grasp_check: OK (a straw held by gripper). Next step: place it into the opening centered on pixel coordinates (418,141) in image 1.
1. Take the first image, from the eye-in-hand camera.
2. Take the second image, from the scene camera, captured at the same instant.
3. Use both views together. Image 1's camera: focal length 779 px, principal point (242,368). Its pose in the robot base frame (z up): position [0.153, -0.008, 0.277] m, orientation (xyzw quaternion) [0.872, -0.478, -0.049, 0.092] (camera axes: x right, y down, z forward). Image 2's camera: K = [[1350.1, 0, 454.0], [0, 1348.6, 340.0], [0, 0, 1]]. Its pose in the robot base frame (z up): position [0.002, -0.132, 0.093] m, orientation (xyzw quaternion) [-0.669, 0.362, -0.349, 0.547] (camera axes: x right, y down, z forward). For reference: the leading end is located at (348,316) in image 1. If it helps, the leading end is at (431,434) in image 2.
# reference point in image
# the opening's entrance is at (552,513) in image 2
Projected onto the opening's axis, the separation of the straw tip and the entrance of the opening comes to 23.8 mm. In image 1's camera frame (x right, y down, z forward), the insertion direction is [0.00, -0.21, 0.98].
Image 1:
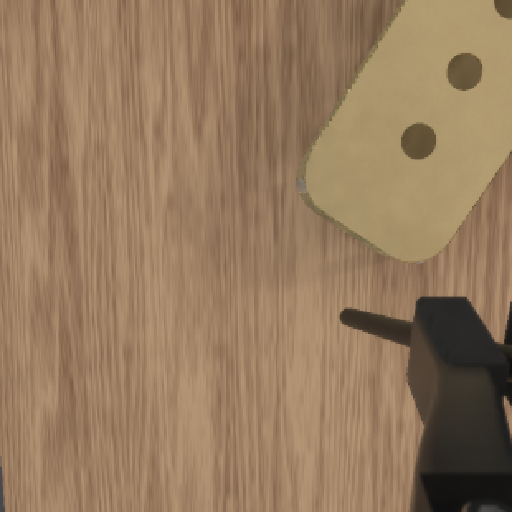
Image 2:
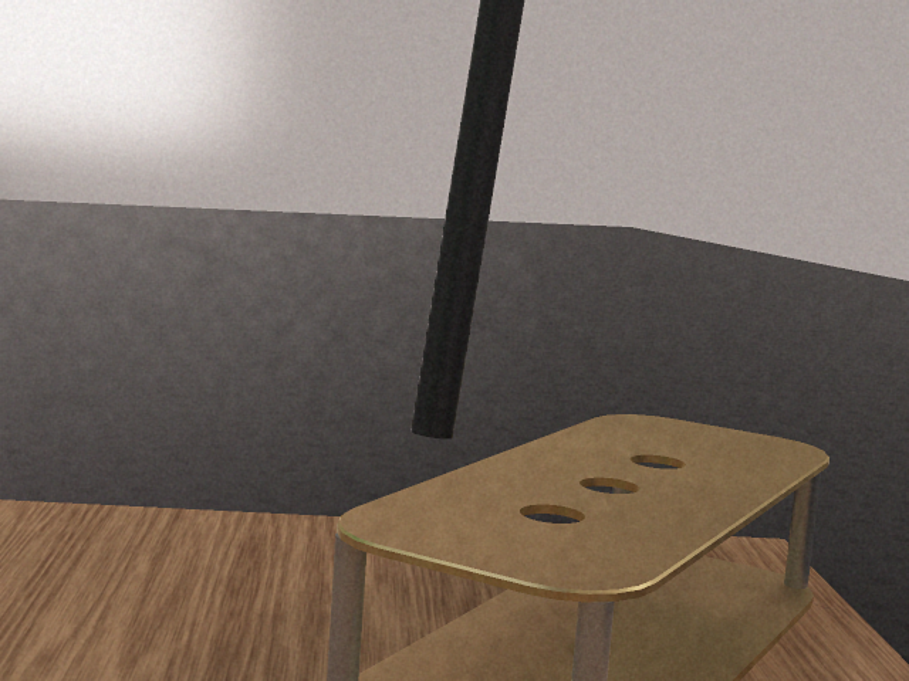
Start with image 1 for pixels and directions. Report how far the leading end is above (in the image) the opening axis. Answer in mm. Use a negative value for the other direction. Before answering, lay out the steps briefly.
Leading end at (348,316), opening at (418,141)
Gap along the axis ≈ 23.8 mm
Pushed straight in, it lands at (338,306)
Its miss has a component of 164.9 px down in the image
Scale that way ≈ 3.27 px/mm
Offset = 164.9 / 3.27 = 50.4 mm
=> -50.4
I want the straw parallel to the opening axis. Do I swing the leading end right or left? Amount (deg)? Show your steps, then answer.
Leading end at (348,316)
50 mm back along its center line: (400,331)
If it were straight, that would be at (378,348)
The difference has a component of 21.1 px right
At about 4.45 px/mm, that's 21.1 / 4.45 = 4.7 mm
Its tail end leans asin(4.7 / 50) = 5° that way, so its leading end points left
=> Right, 5 degrees
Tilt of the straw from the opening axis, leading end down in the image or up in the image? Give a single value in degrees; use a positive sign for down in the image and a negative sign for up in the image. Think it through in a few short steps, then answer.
Leading end at (348,316)
50 mm back along its center line: (400,331)
If it were straight, that would be at (378,348)
The difference has a component of 16.8 px up in the image
At about 4.4 px/mm, that's 16.8 / 4.4 = 3.8 mm
Its tail end leans asin(3.8 / 50) = 4° that way, so its leading end points down in the image
=> +4
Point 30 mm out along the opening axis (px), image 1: (443,132)
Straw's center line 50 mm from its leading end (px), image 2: (497,28)
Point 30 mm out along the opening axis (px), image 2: (567,333)
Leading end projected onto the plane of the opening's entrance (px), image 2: (418,618)
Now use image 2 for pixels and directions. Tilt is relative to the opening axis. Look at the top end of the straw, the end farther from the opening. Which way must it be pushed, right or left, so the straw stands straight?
Left
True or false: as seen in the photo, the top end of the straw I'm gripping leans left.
False
